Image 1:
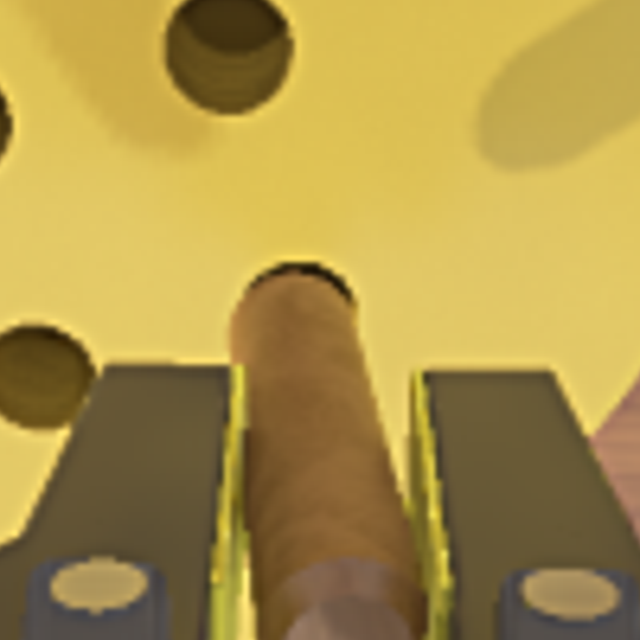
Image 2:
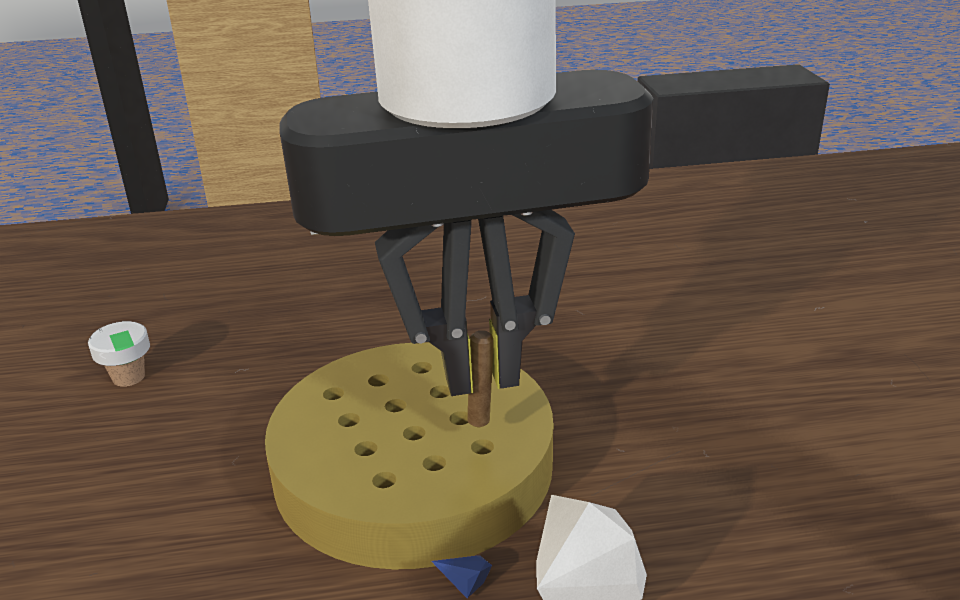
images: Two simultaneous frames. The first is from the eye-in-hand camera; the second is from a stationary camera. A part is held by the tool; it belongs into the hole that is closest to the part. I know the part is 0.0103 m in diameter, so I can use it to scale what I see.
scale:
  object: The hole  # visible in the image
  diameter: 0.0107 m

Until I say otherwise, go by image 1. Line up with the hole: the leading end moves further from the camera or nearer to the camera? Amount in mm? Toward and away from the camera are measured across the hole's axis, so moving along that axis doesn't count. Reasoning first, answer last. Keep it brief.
Image 1: leading end at (290, 326), hole at (298, 318)
Image 2: leading end at (478, 422), hole at (482, 446)
Let g be the gap along the axis, d the offset away from image 1's camera, and s the offset to the right in image 1
s ≈ -0.7 mm
In image 1 it looks 0.7 mm out along the axis: 0.38 g + 0.93 d + 0.01 s = 0.7
In image 2 it looks 11.0 mm out along the axis: 0.77 g - 0.63 d + 0.13 s = 11.0
Solving: g = 11.3 mm, d = -3.8 mm
So: Further, 3.8 mm
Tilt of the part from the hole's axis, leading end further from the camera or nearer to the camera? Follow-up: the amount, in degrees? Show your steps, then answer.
Leading end at (290, 326)
30 mm back along its center line: (322, 504)
If it were straight, that would be at (291, 505)
The difference has a component of 0.2 px nearer to the camera
At about 13.57 px/mm, that's 0.2 / 13.57 = 0.0 mm
Its tail end leans asin(0.0 / 30) = 0° that way
So: 0°
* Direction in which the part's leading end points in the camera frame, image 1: [-0.06, -0.48, 0.87]
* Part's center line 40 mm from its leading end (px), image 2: (481, 348)
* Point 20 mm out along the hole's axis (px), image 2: (481, 412)
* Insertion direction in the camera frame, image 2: [0.03, 0.86, 0.51]
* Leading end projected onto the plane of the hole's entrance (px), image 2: (479, 441)
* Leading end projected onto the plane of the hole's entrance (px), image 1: (290, 276)
